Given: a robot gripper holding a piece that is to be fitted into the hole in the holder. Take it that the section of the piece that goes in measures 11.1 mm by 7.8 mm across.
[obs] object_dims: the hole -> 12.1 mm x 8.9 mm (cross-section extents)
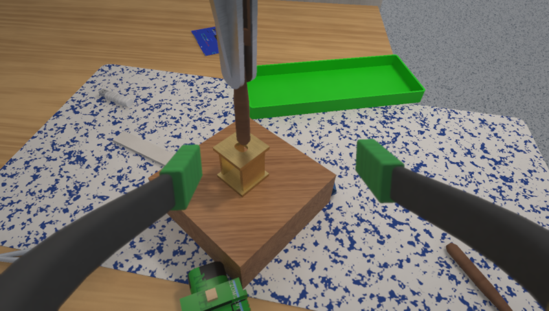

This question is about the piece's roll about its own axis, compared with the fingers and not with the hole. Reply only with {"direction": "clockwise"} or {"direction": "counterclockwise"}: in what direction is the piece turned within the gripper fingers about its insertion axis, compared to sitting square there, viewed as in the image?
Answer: {"direction": "counterclockwise"}
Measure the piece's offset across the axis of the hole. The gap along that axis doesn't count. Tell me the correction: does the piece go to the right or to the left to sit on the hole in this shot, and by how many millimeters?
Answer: To the left, 2 millimeters
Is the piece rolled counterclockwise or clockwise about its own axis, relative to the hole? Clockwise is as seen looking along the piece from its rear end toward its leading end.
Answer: counterclockwise
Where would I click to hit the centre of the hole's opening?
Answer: (241, 147)
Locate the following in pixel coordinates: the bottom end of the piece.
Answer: (243, 142)
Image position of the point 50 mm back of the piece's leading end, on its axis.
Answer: (240, 92)
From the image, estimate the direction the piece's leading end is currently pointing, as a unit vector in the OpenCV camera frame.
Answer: [-0.02, 0.68, 0.73]
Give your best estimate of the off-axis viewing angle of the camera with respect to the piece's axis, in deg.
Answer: 45 deg
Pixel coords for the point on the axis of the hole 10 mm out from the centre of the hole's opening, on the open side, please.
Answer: (240, 138)
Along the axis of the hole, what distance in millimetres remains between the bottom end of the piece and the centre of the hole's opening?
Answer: 6 mm
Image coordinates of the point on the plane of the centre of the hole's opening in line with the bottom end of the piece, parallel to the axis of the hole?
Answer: (244, 148)
